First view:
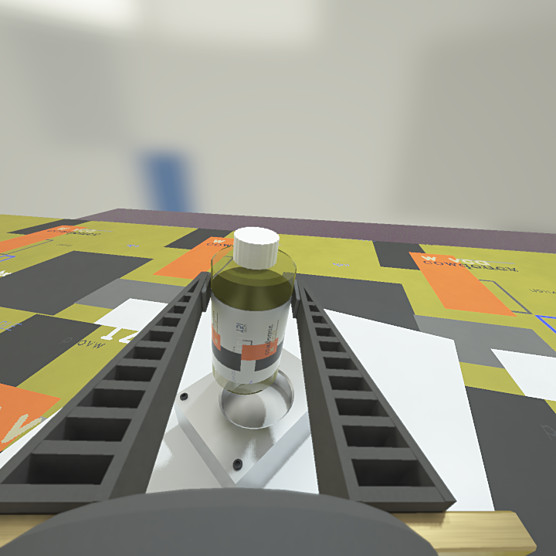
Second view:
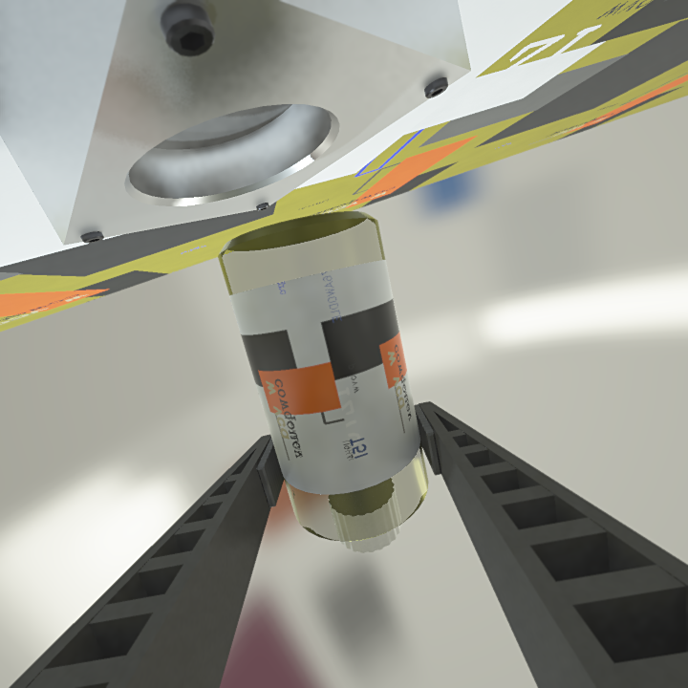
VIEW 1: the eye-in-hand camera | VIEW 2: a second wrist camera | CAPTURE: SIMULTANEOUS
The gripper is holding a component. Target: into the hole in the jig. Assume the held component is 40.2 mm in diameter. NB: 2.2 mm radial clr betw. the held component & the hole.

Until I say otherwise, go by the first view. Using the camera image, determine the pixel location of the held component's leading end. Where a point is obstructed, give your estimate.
[245, 367]

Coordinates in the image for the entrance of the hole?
[256, 392]

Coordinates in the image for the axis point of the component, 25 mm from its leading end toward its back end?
[248, 337]

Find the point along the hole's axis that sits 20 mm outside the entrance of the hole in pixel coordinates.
[255, 369]

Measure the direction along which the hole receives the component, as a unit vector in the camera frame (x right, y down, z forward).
[0.00, 0.90, 0.44]

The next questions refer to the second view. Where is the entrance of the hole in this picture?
[240, 166]

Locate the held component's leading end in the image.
[297, 233]

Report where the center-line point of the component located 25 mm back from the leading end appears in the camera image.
[321, 329]

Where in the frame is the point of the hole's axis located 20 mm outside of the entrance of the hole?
[275, 253]

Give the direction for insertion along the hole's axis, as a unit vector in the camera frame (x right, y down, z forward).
[-0.33, -0.90, -0.27]

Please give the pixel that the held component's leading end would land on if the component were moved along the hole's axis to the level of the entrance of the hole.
[270, 160]

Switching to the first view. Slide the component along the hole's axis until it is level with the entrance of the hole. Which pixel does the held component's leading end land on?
[247, 387]

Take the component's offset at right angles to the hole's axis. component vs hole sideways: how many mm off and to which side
6 mm, left

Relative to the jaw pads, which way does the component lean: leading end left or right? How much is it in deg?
0°

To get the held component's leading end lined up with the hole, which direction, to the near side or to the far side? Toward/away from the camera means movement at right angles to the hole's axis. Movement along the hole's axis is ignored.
near side

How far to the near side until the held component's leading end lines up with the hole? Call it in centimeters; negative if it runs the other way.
0.5

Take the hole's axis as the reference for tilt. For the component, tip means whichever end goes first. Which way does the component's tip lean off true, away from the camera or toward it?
Away

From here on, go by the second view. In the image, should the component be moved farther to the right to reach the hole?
No

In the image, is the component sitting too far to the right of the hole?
Yes
